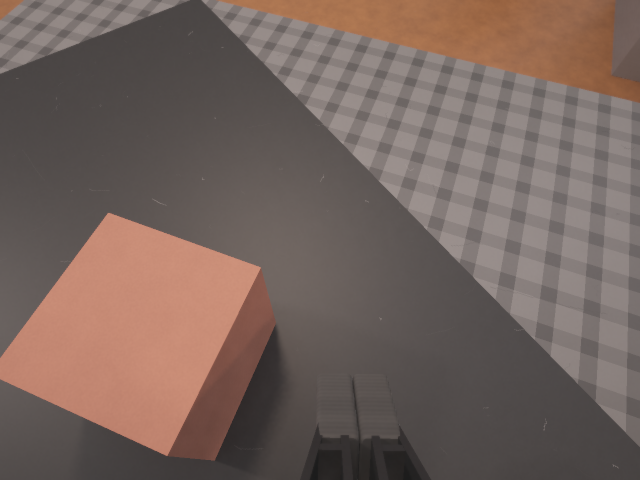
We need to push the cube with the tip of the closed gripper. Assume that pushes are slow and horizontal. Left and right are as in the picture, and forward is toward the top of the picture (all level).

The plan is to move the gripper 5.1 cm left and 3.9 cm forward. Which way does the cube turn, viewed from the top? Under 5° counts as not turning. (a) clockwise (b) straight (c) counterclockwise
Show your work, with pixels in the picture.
The push goes from (351, 395) to (198, 274).
In the picture, it goes mostly left.
The center of mass is at (164, 342). Projected to the push's height, it's at (140, 322).
The push's line passes above the center of mass.
Pushing left, above the center of mass, turns it counterclockwise.
Answer: c
